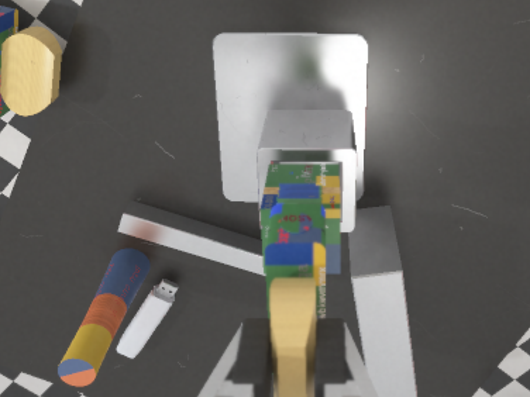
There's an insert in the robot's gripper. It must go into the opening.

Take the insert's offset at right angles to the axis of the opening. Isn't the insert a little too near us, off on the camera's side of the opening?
Yes

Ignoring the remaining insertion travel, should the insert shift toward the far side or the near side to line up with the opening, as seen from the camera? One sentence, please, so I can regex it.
It should shift toward the far side.

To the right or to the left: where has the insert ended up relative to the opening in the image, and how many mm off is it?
To the left, 0.9 mm
